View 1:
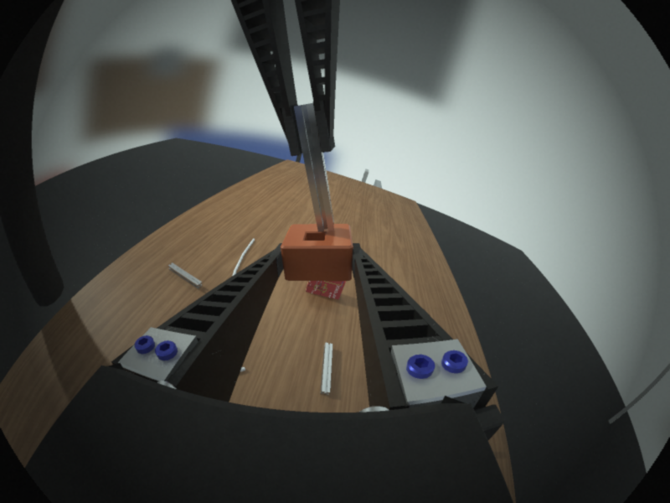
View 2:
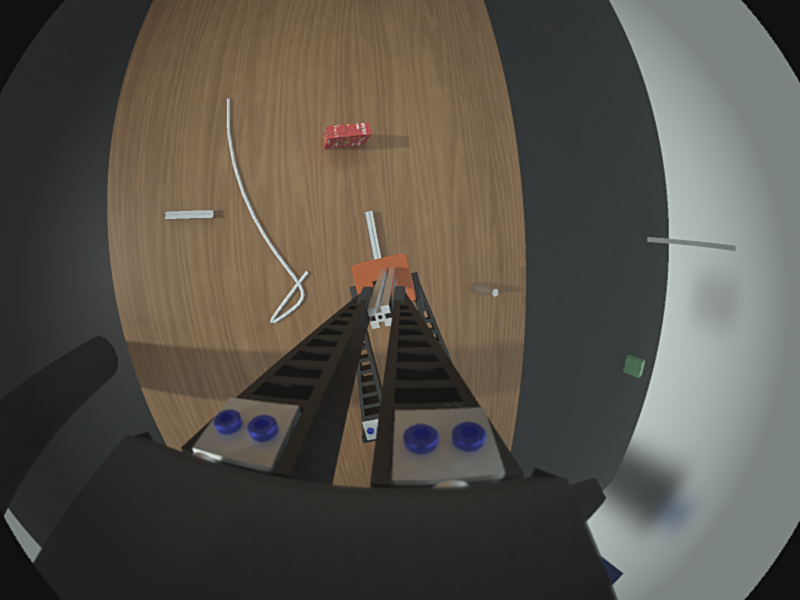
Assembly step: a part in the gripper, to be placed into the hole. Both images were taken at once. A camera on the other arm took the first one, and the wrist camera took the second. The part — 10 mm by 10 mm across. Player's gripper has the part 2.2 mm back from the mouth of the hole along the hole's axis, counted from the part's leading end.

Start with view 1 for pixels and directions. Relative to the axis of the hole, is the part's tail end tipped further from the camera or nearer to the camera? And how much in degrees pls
8° nearer
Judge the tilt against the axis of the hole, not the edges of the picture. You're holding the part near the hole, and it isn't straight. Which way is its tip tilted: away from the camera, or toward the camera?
away
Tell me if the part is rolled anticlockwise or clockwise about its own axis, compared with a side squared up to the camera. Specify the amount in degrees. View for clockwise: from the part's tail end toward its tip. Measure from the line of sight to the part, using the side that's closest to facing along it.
Hard to tell from this view: somewhere between 28° clockwise and 2° anticlockwise. A closer look or another angle would help.
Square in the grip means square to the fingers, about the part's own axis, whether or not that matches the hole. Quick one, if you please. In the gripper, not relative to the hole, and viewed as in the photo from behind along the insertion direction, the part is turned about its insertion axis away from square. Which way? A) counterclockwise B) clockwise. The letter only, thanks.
A
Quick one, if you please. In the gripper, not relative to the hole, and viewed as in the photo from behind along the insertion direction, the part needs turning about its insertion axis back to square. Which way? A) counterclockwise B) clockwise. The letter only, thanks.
B
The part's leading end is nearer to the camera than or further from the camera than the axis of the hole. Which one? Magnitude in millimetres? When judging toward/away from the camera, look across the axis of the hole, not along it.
8 mm further
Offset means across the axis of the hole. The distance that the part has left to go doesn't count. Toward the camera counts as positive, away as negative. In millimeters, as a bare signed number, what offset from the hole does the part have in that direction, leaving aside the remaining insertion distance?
-8
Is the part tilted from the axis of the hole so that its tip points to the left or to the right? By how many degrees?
8° right
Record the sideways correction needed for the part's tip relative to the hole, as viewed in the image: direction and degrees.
Left, 8°
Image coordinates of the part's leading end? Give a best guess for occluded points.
(326, 226)
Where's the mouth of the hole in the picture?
(315, 235)
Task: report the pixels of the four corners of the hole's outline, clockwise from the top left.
(306, 231), (325, 231), (324, 239), (304, 239)
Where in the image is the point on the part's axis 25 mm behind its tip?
(319, 190)
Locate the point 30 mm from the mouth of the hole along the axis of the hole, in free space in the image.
(313, 186)
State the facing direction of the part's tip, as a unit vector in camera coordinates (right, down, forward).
[0.13, 0.79, 0.59]
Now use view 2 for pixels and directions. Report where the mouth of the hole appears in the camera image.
(382, 288)
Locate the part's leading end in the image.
(389, 274)
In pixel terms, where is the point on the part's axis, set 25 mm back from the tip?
(387, 285)
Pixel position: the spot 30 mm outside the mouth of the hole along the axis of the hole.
(383, 294)
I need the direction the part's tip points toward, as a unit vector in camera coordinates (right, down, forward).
[0.01, -0.34, 0.94]
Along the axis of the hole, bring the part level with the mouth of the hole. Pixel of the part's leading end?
(389, 274)
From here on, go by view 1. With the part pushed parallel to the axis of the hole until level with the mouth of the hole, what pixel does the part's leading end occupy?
(326, 230)
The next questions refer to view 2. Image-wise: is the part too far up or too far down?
Too far up
